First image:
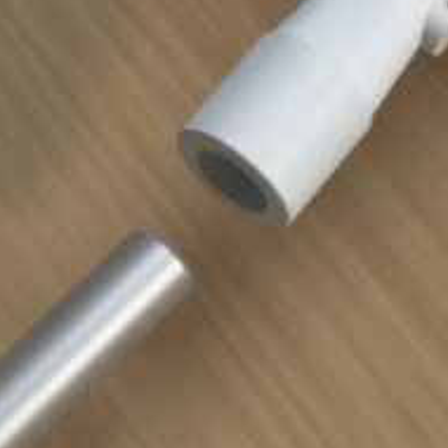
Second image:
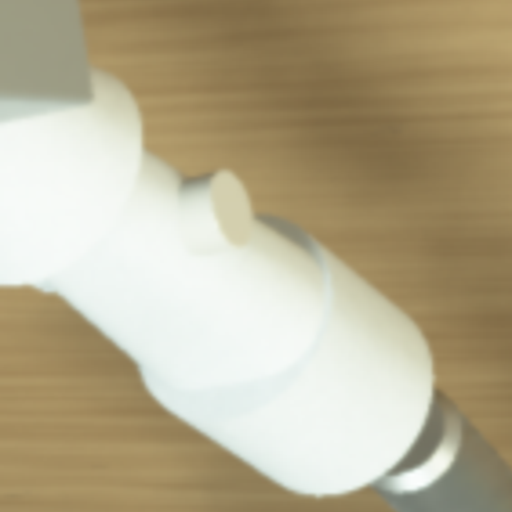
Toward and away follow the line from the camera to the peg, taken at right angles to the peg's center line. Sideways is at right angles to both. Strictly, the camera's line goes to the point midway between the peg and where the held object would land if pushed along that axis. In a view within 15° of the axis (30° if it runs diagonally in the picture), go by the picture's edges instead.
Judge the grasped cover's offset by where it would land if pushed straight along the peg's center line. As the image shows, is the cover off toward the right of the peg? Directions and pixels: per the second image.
No

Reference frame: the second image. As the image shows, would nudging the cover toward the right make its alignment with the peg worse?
No

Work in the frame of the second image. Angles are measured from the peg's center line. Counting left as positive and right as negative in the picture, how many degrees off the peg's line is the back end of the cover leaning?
6°

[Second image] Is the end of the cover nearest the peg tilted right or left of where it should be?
right

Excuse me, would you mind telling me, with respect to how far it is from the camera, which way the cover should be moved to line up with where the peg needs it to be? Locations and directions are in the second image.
Farther from the camera
